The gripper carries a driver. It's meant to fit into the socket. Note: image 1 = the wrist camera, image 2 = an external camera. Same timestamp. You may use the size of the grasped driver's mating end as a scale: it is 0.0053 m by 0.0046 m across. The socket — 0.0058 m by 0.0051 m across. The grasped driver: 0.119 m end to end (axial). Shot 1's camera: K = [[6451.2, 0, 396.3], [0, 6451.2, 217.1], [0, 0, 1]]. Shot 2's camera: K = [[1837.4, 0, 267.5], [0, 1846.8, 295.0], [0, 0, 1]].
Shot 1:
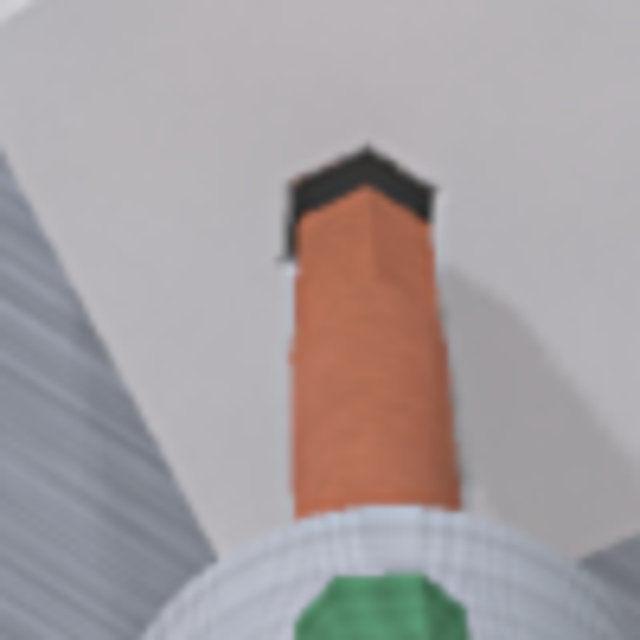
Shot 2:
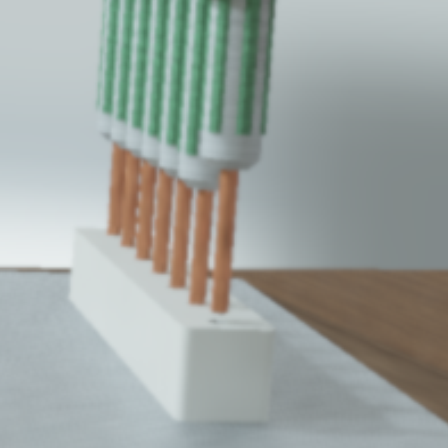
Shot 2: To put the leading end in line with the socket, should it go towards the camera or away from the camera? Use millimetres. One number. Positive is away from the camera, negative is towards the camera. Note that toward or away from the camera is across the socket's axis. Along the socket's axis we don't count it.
0

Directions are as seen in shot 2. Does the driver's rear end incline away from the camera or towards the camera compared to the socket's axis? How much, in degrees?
1 deg away

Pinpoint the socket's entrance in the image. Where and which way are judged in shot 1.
(361, 230)

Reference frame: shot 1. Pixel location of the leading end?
(362, 255)

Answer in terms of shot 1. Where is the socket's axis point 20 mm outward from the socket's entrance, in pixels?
(363, 442)

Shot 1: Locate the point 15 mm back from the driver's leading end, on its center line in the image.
(371, 411)

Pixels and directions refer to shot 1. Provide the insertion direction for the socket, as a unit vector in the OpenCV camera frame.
[-0.01, -0.34, 0.94]

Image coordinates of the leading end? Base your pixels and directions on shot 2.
(219, 312)

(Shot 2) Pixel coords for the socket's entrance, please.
(218, 321)

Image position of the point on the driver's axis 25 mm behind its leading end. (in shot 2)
(225, 224)

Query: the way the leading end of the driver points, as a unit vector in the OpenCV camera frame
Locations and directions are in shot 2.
[-0.08, 0.99, 0.15]

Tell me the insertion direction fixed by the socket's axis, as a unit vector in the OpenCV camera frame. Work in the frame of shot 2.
[-0.08, 0.98, 0.17]

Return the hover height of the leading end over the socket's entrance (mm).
3

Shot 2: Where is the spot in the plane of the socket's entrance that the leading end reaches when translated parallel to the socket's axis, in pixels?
(218, 321)

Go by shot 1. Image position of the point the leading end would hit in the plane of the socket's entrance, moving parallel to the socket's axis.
(362, 229)
